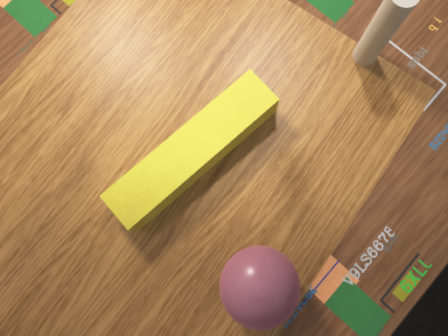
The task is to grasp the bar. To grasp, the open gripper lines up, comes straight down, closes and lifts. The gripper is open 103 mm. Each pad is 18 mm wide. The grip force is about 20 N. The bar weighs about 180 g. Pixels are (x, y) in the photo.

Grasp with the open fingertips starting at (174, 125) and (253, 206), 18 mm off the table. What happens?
It's held firmly, and lifts cleanly.
